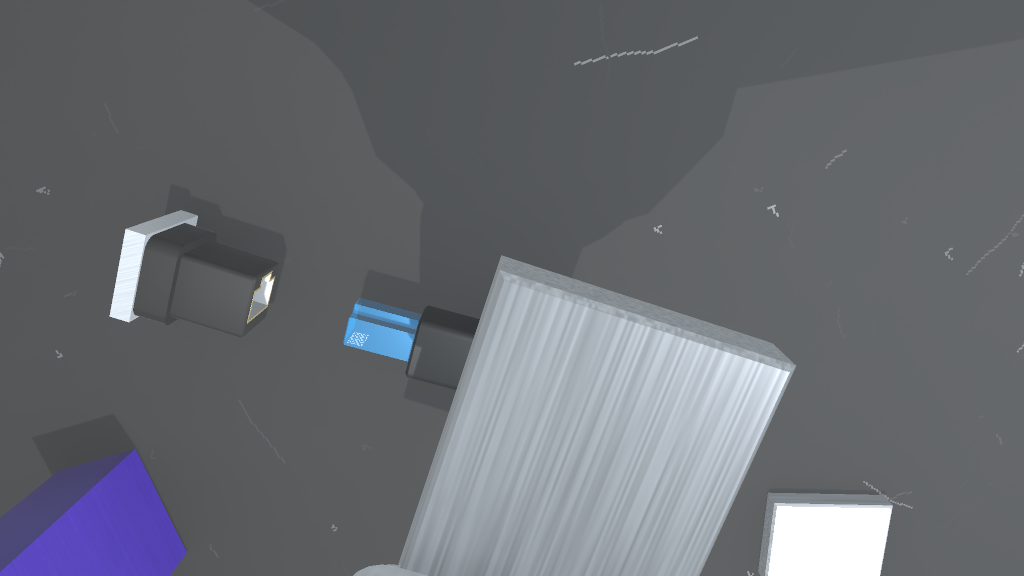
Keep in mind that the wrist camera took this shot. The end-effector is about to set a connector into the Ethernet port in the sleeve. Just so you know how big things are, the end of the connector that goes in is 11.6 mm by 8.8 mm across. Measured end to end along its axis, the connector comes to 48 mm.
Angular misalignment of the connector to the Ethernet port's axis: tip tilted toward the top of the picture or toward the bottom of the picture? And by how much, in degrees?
2° down

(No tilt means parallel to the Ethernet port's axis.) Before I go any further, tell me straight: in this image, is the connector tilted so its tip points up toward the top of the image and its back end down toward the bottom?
No

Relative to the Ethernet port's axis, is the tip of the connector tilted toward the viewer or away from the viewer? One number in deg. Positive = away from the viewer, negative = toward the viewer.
1

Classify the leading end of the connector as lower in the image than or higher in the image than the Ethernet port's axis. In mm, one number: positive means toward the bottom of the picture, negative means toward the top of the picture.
-1.0
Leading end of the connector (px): [351, 322]
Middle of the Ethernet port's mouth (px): [261, 299]
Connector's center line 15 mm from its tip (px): [415, 339]

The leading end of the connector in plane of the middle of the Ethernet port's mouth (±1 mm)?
No
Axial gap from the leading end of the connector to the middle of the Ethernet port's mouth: 20.9 mm
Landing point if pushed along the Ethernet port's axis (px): [262, 294]
